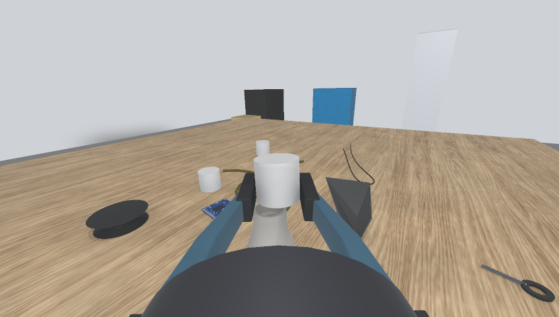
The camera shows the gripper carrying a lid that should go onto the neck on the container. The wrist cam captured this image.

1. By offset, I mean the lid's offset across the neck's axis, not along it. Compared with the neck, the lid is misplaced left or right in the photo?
Right
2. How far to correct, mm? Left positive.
7.3 mm
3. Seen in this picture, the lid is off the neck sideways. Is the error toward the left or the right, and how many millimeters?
Toward the right, 7.3 mm
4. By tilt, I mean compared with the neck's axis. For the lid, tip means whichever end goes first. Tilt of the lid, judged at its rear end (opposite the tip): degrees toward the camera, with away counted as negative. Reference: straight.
-5°
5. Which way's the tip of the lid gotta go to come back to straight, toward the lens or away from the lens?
Away
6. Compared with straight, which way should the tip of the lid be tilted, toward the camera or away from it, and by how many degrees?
Away from the camera, 5°
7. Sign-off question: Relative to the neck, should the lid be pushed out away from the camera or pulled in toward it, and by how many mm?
Out away from the camera, 8.2 mm
